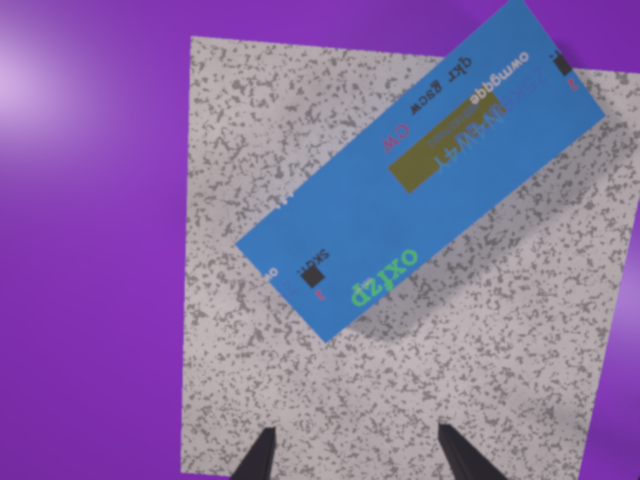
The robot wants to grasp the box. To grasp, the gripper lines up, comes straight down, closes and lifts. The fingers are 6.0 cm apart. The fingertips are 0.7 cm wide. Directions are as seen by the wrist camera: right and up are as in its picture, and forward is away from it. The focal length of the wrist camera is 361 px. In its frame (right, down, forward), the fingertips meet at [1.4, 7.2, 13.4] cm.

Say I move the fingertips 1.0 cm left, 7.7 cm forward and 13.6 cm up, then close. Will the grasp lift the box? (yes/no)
no

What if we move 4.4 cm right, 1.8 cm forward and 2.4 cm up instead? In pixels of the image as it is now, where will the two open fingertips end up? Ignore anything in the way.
[385, 355] and [528, 352]

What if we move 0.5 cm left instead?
[262, 434] and [423, 430]

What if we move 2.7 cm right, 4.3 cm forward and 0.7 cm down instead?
[340, 400] and [463, 398]

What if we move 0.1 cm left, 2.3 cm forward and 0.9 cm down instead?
[279, 427] and [417, 424]
